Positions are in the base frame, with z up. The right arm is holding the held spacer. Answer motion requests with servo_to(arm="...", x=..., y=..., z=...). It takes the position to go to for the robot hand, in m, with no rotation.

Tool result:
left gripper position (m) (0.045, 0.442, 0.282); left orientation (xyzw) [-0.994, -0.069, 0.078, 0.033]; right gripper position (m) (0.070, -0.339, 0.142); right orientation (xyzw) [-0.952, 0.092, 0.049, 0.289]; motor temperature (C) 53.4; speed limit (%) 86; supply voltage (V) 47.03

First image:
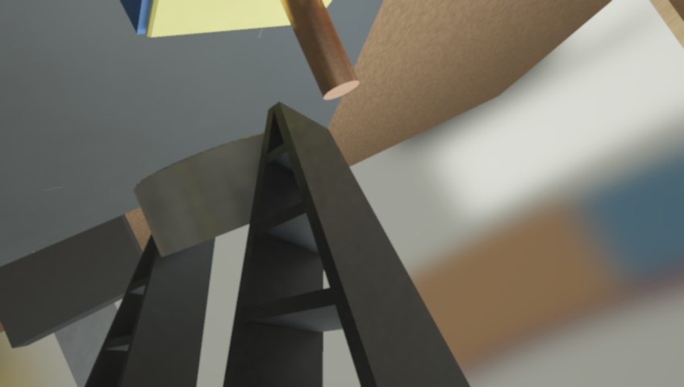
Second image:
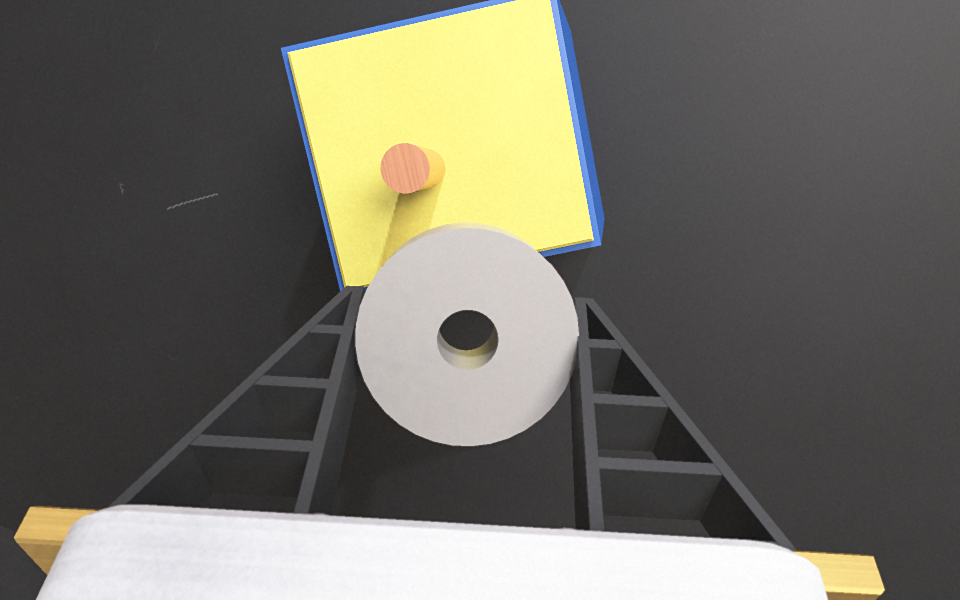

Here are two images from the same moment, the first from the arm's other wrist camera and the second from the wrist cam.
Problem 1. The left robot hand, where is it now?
(0.045, 0.442, 0.282)

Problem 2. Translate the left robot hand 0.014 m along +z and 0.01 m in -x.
servo_to(arm="left", x=0.035, y=0.442, z=0.296)
